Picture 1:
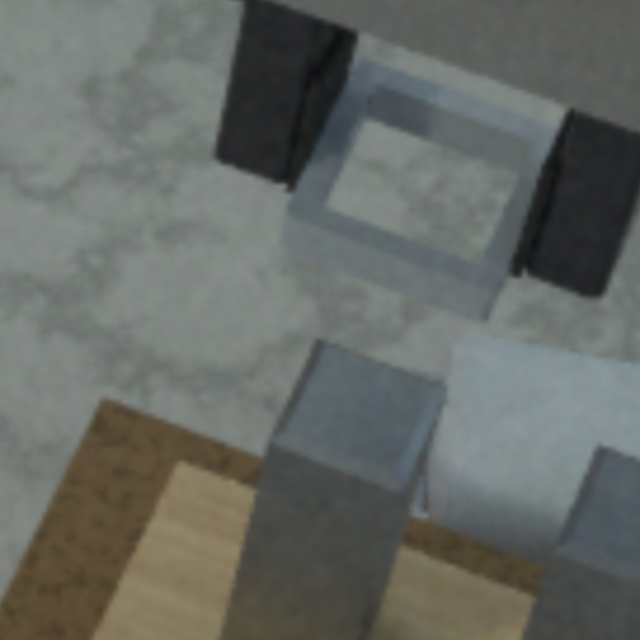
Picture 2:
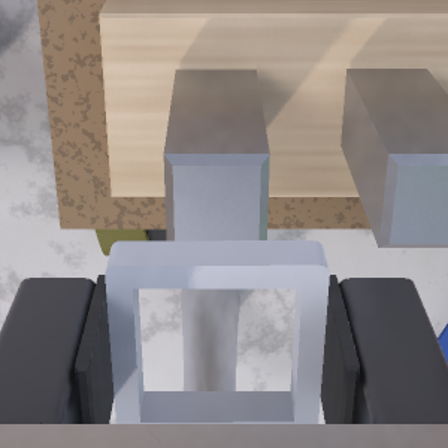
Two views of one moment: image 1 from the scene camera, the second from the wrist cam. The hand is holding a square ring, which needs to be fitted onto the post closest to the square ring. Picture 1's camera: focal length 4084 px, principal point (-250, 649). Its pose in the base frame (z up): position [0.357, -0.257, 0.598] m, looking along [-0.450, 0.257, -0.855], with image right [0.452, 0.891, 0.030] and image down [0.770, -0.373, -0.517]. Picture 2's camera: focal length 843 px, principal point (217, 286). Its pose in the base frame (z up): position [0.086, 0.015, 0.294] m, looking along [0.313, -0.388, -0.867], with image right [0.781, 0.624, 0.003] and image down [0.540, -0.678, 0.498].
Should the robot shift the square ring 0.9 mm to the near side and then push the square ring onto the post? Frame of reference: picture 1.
Yes. It's already straight, so go ahead.

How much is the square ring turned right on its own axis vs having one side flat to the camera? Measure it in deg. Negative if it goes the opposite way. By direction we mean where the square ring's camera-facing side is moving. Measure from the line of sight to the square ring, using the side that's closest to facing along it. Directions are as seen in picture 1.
-7

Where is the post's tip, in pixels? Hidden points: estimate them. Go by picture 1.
(360, 407)

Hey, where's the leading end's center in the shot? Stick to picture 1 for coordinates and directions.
(417, 207)

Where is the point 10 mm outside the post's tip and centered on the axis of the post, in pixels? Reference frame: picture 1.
(372, 364)

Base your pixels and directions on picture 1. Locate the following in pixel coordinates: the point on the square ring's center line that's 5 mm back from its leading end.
(423, 182)

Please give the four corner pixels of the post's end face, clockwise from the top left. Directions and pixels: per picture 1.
(326, 343), (435, 385), (396, 473), (285, 430)

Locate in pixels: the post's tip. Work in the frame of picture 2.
(216, 206)

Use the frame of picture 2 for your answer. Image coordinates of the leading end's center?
(217, 329)

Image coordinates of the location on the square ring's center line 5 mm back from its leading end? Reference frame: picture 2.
(217, 350)

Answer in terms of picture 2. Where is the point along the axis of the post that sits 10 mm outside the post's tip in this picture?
(216, 230)

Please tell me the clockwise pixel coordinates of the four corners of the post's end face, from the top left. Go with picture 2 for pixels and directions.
(172, 165), (261, 165), (258, 244), (174, 244)

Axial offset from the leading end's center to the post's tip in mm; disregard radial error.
42.5 mm

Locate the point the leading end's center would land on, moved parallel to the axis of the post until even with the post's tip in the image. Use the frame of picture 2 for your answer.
(216, 201)

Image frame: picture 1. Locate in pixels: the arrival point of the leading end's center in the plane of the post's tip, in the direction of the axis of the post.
(362, 402)
